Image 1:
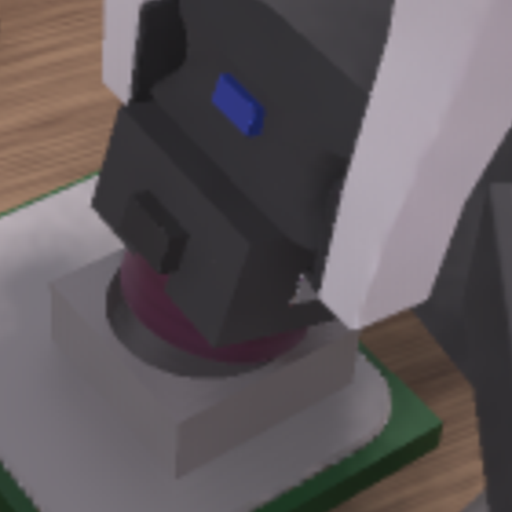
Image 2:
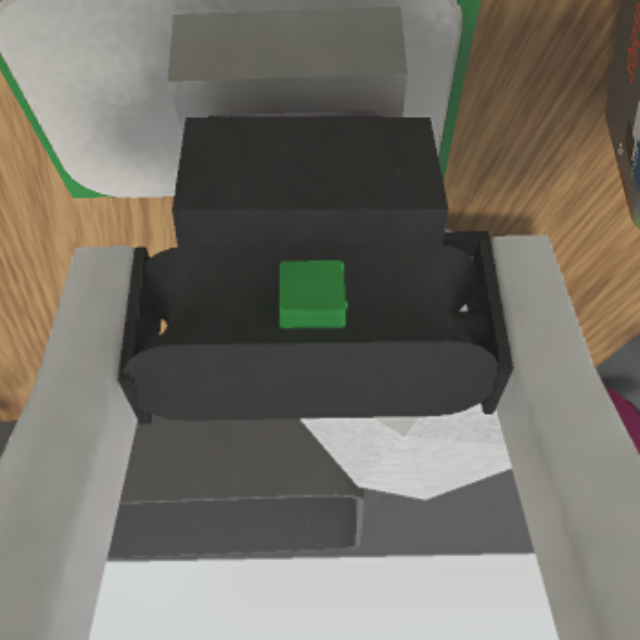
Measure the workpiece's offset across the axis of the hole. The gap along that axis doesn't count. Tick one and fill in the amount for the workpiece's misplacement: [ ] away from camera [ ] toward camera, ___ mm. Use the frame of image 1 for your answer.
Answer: Toward camera, 1.6 mm
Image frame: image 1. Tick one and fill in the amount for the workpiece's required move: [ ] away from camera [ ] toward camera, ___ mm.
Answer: Away from camera, 1.6 mm
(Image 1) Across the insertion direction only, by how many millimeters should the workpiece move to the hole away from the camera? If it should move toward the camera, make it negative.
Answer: +1.6 mm
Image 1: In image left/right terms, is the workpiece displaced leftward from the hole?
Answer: No
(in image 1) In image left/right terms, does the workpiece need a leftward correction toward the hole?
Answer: Yes
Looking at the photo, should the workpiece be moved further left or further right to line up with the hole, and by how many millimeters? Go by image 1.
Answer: Further left, 1.4 mm
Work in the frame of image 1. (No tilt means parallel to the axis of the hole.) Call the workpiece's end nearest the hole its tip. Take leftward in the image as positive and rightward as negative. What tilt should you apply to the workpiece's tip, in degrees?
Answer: -12.3°
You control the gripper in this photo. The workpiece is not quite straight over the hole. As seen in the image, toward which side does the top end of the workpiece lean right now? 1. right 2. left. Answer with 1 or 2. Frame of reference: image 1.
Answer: 1
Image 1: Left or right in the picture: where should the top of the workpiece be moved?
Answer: Left
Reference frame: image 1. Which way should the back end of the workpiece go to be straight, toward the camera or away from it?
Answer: Toward the camera, by 9.6°.
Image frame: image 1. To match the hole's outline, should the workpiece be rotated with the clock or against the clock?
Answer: against
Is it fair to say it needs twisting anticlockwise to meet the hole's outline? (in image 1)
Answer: Yes
